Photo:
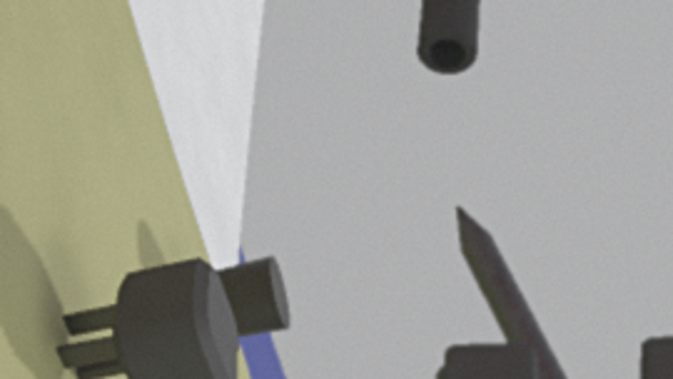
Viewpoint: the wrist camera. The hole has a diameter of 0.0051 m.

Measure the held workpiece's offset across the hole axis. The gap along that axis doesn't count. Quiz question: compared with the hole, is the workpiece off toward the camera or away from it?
Away from it
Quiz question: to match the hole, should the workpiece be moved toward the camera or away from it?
Toward it
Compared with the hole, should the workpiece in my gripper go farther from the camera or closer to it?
It should go closer to the camera.
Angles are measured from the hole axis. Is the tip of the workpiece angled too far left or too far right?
Too far left
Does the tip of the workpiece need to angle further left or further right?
Further right
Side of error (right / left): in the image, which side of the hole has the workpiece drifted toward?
Right
